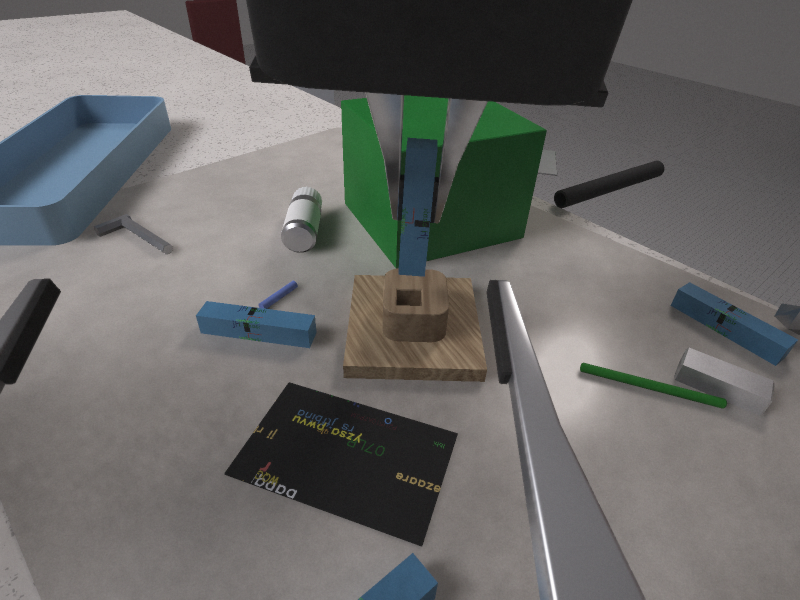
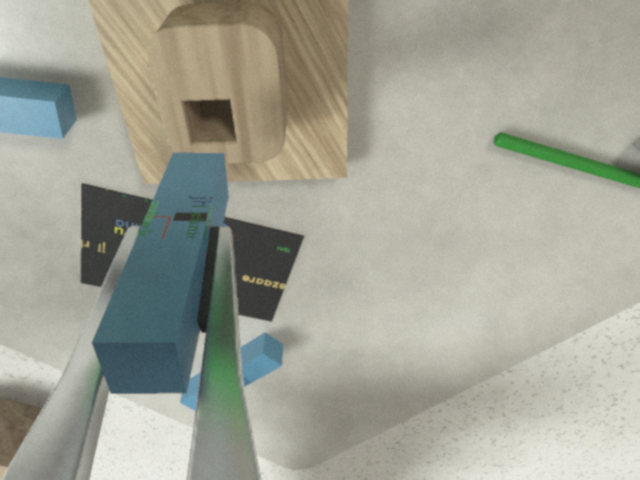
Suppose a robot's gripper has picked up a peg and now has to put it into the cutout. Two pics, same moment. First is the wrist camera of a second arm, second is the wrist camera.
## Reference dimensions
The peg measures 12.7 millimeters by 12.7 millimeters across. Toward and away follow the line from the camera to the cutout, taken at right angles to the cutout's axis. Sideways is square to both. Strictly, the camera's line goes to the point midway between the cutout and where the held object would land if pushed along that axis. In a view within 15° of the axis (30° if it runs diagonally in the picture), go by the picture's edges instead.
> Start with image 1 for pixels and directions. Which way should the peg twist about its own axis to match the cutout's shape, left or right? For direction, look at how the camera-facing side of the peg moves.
Right
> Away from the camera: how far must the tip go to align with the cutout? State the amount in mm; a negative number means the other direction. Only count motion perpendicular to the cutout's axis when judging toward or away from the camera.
+3.9
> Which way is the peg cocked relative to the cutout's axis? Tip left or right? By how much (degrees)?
Left, 1°
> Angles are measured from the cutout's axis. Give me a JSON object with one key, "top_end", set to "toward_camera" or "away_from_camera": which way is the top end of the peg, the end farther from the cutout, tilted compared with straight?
{"top_end": "away_from_camera"}
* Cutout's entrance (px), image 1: (409, 297)
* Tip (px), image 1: (411, 268)
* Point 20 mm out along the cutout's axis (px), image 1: (411, 265)
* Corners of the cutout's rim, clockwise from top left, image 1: (396, 289), (421, 290), (422, 305), (396, 304)
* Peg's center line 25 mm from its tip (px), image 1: (415, 222)
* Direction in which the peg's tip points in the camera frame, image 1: [-0.06, 0.81, 0.58]
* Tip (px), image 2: (201, 175)
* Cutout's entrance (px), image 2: (210, 122)
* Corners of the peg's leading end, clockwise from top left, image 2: (172, 152), (224, 152), (228, 196), (180, 196)
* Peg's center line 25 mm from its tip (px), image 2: (183, 233)
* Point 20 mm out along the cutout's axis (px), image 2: (198, 160)
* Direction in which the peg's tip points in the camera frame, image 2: [-0.01, -0.61, 0.79]
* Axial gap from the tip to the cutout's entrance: 20.8 mm
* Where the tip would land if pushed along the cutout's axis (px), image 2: (214, 135)
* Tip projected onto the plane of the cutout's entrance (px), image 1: (410, 301)
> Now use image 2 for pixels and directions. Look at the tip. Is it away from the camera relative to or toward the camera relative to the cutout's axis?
Away
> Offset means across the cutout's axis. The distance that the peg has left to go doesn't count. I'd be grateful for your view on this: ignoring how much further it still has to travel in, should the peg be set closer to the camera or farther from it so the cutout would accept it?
closer
